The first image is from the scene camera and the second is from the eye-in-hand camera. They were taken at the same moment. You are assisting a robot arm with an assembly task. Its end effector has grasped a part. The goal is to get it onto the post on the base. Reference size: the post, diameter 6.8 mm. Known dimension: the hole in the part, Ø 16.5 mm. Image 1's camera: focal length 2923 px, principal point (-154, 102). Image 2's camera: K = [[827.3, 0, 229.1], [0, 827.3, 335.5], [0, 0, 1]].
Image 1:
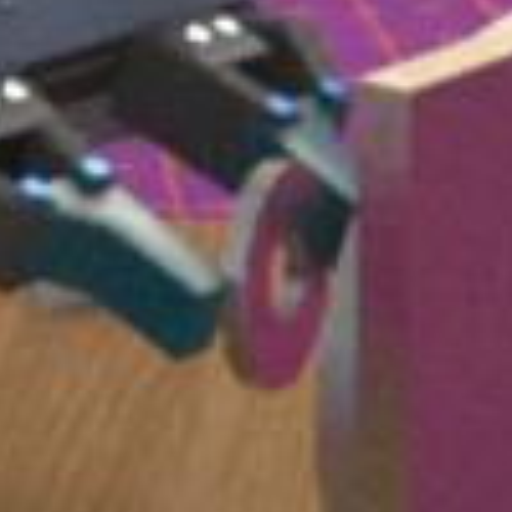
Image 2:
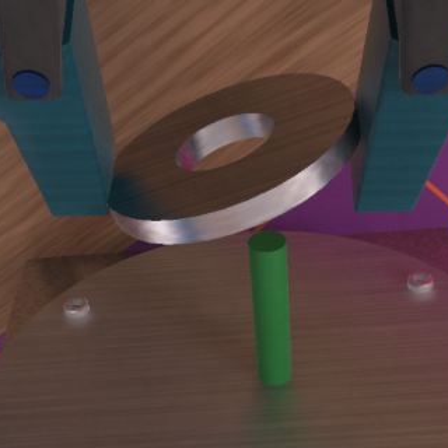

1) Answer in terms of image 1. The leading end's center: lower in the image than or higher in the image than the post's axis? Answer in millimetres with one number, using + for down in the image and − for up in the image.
-0.1
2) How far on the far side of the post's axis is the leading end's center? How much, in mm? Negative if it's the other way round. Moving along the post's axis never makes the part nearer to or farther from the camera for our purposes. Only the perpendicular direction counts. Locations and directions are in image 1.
-5.2
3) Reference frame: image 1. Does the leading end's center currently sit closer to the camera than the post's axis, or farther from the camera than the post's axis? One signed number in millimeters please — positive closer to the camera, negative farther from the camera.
5.2
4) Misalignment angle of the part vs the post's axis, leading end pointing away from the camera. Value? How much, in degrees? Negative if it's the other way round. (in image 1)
14
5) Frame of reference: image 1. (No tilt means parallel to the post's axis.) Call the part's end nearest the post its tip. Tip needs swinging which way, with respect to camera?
Toward the camera.
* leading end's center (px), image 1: (288, 277)
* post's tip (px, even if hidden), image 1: (380, 301)
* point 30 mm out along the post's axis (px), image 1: (246, 266)
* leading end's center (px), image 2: (233, 165)
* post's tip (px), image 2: (267, 241)
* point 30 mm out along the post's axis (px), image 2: (257, 75)
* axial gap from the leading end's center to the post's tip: 16.5 mm
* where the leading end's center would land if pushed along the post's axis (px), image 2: (240, 250)
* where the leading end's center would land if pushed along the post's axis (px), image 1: (363, 296)
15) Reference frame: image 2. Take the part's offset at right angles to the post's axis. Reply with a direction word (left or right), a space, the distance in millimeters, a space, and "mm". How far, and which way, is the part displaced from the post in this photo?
left 4.7 mm
